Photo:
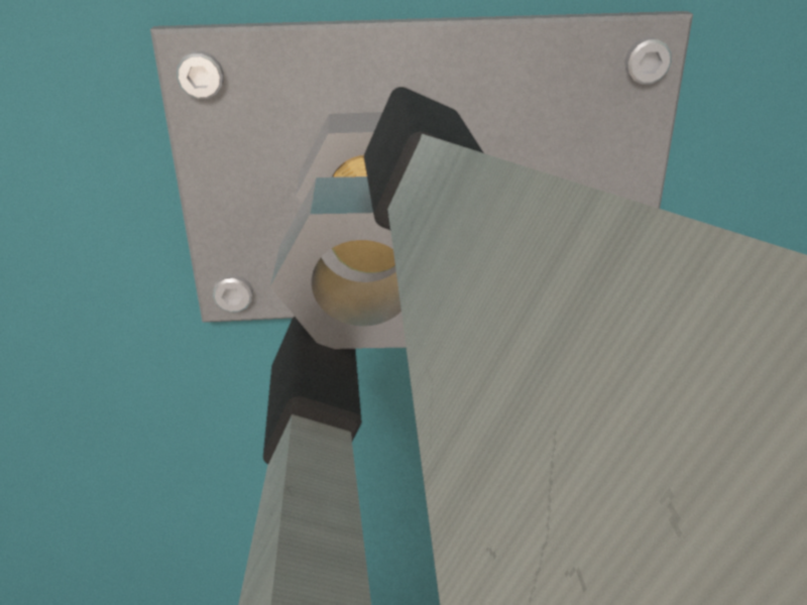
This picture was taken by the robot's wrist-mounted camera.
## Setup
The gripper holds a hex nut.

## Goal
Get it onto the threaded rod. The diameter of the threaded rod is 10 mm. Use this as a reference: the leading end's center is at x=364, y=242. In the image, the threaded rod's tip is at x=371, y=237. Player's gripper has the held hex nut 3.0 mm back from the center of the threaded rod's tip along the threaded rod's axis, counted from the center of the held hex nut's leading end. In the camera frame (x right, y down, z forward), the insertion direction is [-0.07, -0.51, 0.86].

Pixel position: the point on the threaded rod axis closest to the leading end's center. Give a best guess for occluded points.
x=372, y=248

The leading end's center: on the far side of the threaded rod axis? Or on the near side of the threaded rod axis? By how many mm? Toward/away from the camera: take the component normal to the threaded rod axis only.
near side, 0.8 mm

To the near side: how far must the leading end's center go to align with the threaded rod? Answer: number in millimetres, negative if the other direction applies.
-0.8

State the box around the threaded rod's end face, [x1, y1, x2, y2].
[329, 198, 413, 274]

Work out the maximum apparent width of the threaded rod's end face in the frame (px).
84 px

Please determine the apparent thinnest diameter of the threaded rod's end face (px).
76 px

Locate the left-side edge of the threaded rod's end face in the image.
x=329, y=239

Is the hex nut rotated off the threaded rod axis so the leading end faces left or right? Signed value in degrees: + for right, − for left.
3

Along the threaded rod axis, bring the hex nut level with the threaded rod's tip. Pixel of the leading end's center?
x=363, y=231

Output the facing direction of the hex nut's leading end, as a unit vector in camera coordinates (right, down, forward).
[-0.02, -0.56, 0.83]

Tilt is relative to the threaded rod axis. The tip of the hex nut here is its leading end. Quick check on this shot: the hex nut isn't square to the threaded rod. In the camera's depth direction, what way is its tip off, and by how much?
Toward the camera, 3°

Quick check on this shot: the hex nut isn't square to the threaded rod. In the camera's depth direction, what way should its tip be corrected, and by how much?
Away from the camera, 3°
